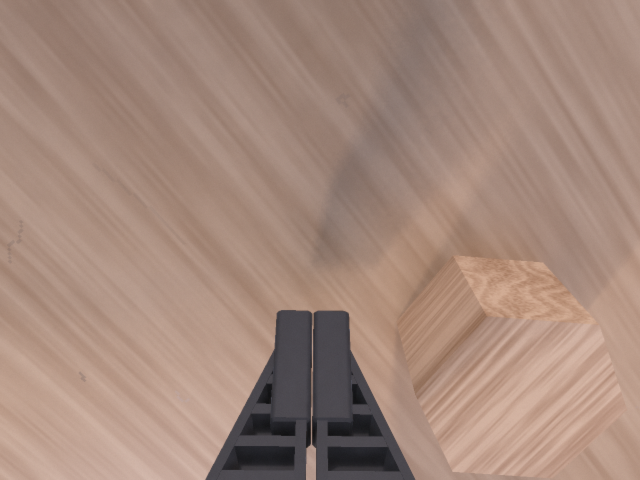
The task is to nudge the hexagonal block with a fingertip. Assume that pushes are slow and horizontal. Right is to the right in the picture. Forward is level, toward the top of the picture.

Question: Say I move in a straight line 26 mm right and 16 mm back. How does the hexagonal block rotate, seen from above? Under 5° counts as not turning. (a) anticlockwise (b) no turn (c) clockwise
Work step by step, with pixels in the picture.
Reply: The push goes from [312, 326] to [439, 396].
In the picture, it goes mostly right.
The center of mass is at [500, 361]. Projected to the push's height, it's at [495, 351].
The push's line passes below the center of mass.
Pushing right, below the center of mass, turns it counterclockwise.
Answer: a
